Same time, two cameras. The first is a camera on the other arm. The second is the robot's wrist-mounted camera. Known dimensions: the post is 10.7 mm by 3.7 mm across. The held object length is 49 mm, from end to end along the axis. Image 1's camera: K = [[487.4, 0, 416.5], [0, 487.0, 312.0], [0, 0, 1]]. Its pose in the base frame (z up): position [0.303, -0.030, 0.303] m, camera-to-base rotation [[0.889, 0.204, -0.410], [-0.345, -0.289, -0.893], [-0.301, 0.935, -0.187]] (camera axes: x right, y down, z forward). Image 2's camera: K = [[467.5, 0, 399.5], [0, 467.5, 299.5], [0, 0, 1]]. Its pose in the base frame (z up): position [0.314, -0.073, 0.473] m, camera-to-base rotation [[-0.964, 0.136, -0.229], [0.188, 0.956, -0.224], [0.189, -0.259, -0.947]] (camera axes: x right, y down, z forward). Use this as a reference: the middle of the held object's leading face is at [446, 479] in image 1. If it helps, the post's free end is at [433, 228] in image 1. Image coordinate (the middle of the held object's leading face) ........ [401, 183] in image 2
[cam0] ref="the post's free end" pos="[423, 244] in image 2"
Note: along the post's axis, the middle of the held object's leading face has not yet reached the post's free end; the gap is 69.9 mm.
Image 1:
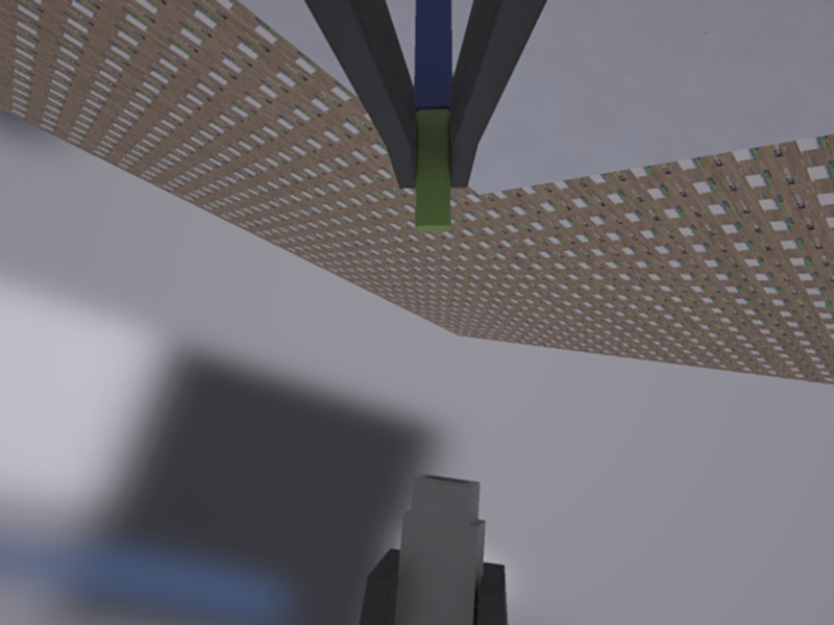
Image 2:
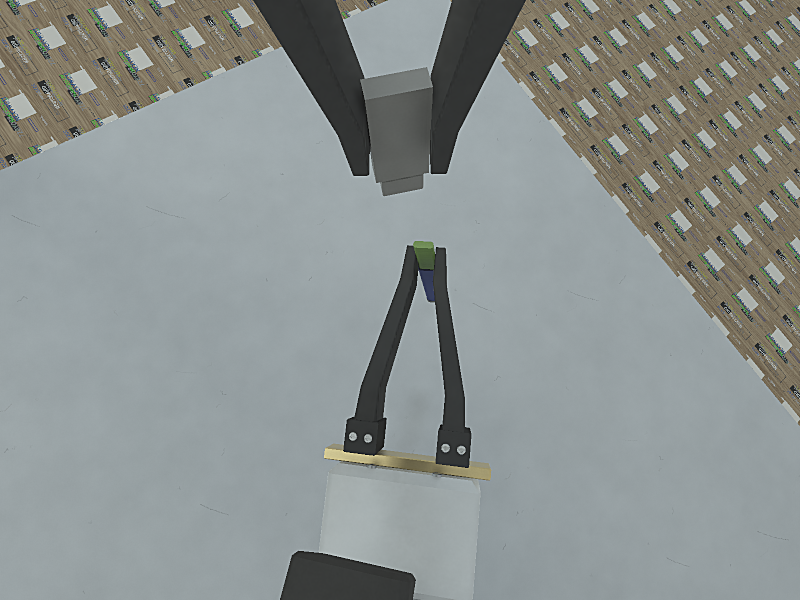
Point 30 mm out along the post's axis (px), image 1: [432, 326]
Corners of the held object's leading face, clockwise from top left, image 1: [411, 477], [424, 473], [480, 481], [471, 486]
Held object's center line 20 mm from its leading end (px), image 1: [441, 564]
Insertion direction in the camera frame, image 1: [0.01, -0.95, 0.30]
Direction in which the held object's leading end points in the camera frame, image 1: [0.08, -0.98, 0.16]
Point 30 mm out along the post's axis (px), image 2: [418, 223]
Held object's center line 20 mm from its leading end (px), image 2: [399, 149]
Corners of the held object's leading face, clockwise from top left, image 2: [378, 178], [418, 170], [423, 188], [383, 197]
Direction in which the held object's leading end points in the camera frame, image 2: [0.03, 0.33, 0.94]
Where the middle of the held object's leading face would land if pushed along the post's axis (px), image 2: [416, 243]
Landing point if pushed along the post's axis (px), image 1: [445, 229]
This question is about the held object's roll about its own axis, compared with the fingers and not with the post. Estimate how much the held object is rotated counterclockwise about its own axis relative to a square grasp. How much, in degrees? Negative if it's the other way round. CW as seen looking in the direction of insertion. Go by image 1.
+12
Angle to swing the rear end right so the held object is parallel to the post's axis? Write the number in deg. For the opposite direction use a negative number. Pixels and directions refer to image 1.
+4
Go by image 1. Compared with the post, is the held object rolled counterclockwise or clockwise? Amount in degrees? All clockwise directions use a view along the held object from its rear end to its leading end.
17° counterclockwise
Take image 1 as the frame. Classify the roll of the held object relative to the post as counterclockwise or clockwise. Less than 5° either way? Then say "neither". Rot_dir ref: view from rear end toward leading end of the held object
Counterclockwise
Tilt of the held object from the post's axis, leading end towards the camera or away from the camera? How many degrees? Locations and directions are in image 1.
8° towards
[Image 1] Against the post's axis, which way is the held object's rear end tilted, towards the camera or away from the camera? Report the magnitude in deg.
8° away
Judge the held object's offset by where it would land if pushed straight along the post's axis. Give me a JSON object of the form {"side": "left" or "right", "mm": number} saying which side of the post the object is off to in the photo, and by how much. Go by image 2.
{"side": "left", "mm": 3.2}
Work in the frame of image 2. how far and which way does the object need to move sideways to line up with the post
3.2 mm right
